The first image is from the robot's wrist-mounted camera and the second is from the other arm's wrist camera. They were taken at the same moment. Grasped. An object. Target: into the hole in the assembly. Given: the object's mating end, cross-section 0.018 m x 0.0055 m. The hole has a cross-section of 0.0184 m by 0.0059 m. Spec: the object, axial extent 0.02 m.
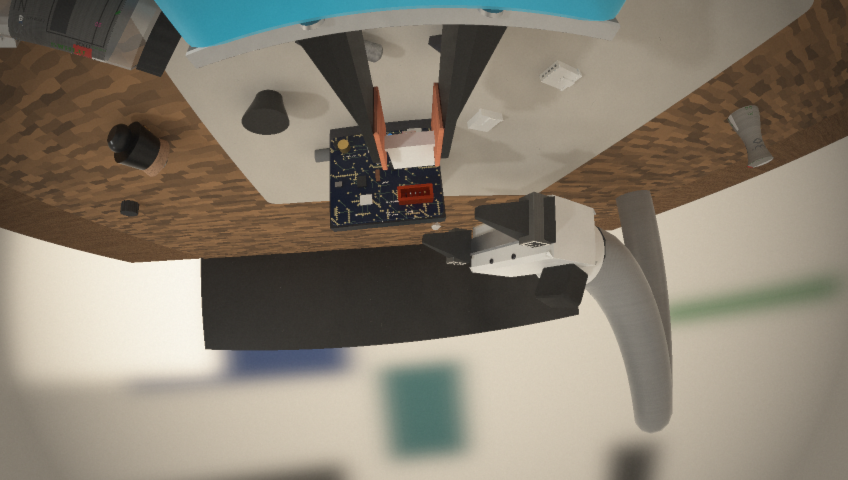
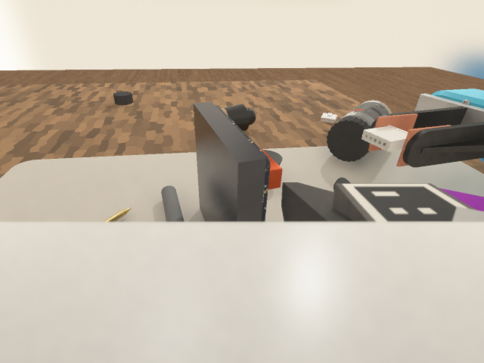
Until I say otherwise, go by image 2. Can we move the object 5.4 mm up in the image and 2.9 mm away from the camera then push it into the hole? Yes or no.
No. That move goes the wrong way. Swing the object's rear end 4° toward the camera, pivoting on its leading end. Shift the object 5.4 mm down in the image and 2.9 mm away from the camera. Then push it straight in.
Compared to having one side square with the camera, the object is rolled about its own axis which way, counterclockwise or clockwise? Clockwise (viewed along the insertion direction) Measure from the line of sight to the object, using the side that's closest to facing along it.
Counterclockwise
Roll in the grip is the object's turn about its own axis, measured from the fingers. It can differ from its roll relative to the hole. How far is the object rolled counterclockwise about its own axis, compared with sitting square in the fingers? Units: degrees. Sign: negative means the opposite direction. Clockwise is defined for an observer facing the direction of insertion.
0
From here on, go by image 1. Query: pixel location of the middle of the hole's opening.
(415, 192)
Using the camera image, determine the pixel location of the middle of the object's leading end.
(414, 161)
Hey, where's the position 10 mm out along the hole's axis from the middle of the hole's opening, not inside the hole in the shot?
(415, 186)
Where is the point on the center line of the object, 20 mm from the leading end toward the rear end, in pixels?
(409, 140)
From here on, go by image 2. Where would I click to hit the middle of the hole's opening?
(270, 167)
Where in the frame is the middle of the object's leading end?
(375, 140)
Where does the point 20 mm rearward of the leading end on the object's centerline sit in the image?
(401, 135)
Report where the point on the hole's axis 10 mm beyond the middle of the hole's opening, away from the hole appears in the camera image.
(289, 164)
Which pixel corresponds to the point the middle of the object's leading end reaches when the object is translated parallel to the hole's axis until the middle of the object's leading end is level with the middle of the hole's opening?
(271, 155)
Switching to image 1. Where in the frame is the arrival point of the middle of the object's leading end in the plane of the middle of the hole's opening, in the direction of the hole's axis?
(415, 201)
